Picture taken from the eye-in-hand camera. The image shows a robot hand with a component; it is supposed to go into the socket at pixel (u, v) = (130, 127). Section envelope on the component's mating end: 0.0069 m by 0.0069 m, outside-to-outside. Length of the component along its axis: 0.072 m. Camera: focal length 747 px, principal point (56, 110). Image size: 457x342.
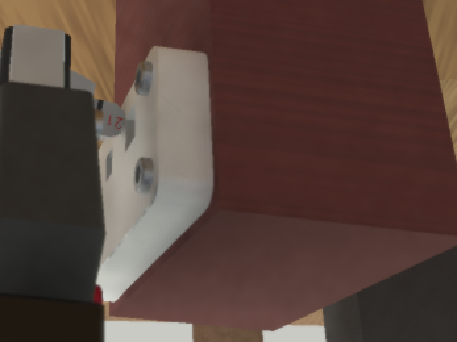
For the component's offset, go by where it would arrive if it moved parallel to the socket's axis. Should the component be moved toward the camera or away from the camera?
toward the camera
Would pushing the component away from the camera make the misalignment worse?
Yes
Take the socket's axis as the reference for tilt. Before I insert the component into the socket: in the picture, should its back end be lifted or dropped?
Dropped
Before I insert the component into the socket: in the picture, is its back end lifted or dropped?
Lifted
